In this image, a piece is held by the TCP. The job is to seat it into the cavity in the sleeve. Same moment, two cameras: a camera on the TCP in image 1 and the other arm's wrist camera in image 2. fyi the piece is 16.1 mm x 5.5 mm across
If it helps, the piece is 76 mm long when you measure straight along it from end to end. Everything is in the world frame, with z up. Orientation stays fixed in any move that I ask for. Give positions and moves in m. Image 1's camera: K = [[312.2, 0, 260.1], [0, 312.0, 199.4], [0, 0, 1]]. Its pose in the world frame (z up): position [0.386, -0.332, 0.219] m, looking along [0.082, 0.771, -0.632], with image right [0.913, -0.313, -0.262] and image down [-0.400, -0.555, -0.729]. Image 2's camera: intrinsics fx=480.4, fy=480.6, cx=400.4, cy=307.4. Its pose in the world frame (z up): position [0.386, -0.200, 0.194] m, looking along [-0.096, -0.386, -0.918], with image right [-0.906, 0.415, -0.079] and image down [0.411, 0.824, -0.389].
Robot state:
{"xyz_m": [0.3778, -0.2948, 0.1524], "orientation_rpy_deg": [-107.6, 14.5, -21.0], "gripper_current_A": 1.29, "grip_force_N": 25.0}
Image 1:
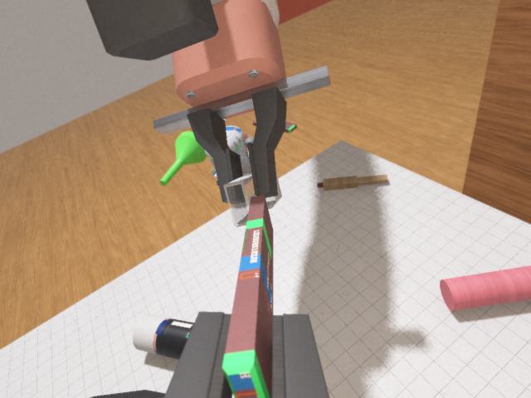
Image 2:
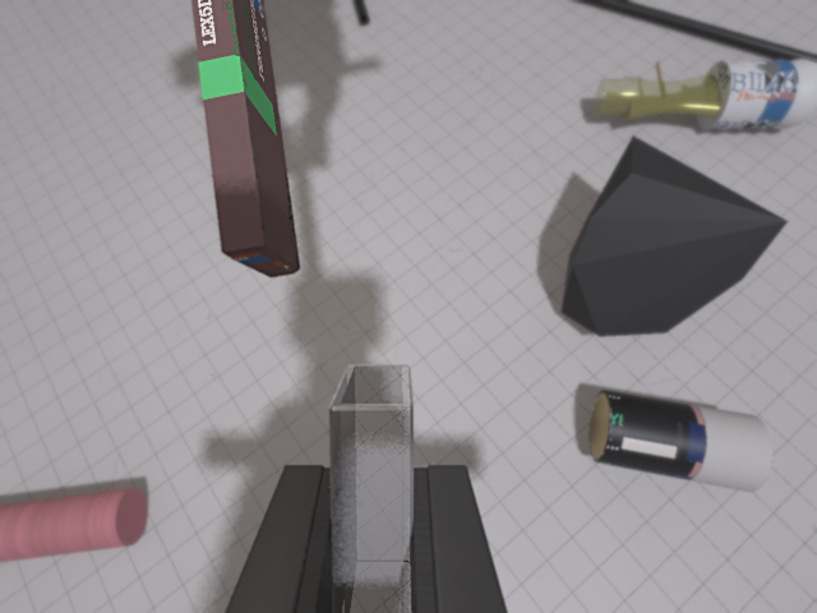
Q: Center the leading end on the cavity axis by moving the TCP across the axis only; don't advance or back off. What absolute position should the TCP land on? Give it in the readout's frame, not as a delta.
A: [0.3643, -0.2872, 0.1534]
